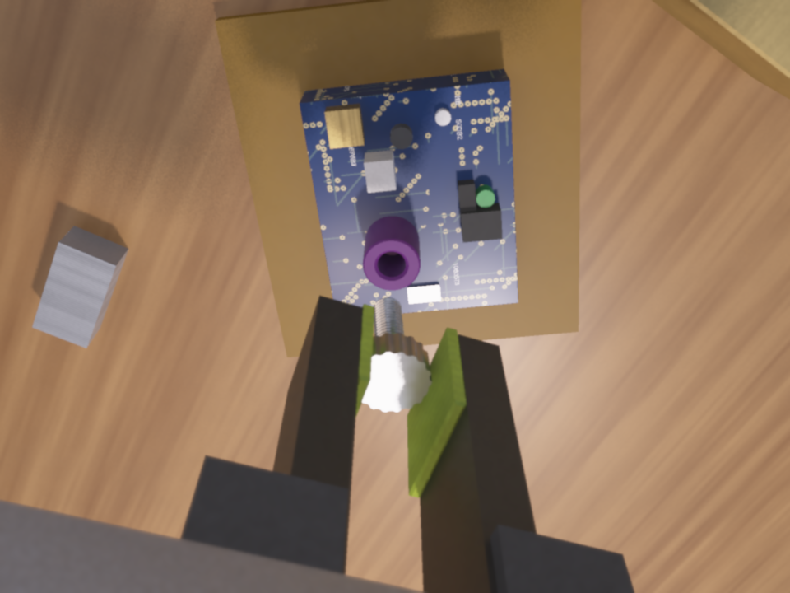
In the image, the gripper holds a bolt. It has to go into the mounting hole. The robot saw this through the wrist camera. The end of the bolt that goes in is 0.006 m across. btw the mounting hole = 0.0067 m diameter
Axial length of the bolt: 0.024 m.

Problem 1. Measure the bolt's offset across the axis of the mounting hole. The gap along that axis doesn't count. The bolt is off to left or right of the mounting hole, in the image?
Left
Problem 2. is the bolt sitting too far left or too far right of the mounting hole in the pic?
too far left
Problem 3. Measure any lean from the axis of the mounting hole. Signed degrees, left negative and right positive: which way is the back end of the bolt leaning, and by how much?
+4°
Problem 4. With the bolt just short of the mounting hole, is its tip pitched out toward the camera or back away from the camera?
Out toward the camera
